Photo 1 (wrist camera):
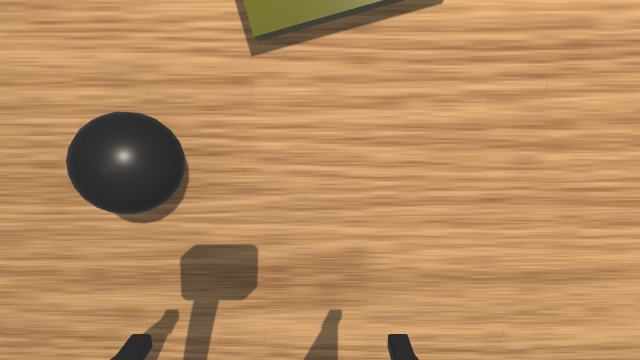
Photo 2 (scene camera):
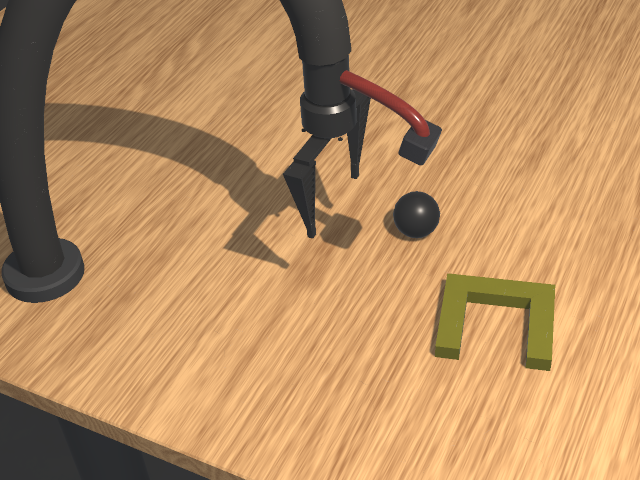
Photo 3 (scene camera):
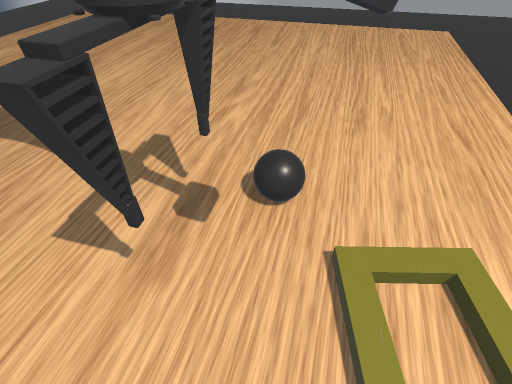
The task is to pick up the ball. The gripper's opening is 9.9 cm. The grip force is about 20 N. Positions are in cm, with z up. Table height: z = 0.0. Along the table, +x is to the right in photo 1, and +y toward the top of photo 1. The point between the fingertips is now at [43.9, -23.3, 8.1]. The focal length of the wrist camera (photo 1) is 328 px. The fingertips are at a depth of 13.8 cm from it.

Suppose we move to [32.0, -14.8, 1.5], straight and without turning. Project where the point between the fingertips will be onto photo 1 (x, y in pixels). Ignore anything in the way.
[64, 120]

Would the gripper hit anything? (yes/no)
yes

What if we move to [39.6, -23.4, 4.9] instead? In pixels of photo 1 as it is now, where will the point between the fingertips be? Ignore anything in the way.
[195, 295]

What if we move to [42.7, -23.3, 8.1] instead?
[241, 339]

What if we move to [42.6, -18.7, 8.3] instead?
[230, 242]

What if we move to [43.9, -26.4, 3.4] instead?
[283, 323]
